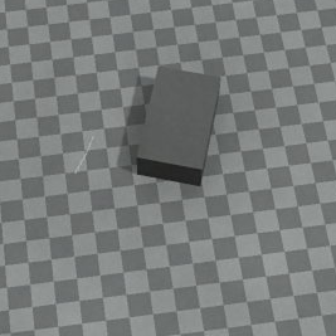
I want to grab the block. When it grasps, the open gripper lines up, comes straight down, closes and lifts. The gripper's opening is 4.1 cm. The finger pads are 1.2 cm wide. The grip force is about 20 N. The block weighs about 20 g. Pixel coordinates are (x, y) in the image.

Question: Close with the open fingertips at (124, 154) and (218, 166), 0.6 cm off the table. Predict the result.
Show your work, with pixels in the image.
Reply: Way in: clear.
The fingers overlap it by 1.1 cm from their tips.
Width at the pads: 2.8 cm
Once gripped, the pads press on it head-on.
Weight: about 20 g
Center of mass: (179, 125), 1.6 cm horizontally from the middle of where it's gripped
The pads can hold that.
Answer: It's held firmly, and lifts cleanly.
